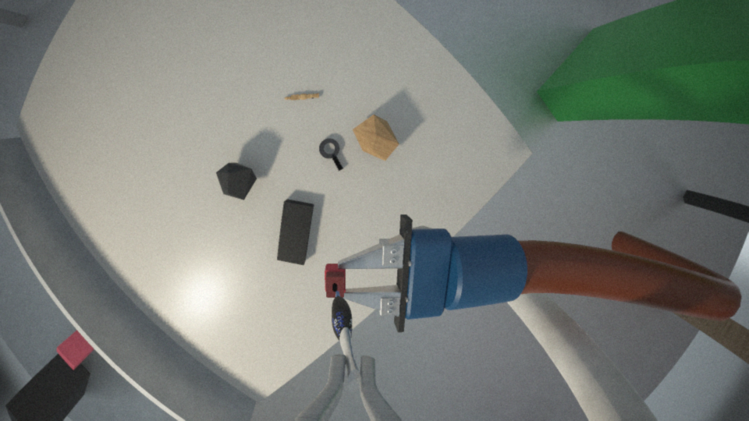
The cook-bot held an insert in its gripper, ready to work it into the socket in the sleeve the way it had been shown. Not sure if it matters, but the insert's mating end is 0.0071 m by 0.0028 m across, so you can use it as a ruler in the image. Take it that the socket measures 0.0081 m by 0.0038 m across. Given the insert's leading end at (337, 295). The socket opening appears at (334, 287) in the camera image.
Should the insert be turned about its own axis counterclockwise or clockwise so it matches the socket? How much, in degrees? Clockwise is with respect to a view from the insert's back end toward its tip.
Hard to tell from this view: somewhere between 14 deg clockwise and 16 deg counterclockwise. I'd look again from closer, or from another side.
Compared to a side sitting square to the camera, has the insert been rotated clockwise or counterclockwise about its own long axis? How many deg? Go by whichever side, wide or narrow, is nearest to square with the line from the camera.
Can't tell exactly from this view: probably between 23 deg clockwise and 7 deg counterclockwise. A closer look or another angle would help.
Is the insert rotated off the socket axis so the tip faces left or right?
left
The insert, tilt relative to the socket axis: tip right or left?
left
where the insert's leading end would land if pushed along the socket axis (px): (337, 284)
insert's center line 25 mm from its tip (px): (340, 312)
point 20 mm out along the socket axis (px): (334, 300)
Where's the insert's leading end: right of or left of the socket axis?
right
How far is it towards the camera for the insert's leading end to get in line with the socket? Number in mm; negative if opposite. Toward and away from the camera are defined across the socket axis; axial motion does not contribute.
-2.6
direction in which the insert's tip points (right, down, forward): [-0.20, -0.22, 0.96]
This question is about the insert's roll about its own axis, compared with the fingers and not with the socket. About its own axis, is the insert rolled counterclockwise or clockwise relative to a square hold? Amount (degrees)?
Hard to tell from this view: probably between 20 deg clockwise and 10 deg counterclockwise. I'd look again from closer, or from another side.
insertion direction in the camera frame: [-0.09, -0.22, 0.97]
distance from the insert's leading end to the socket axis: 3.4 mm
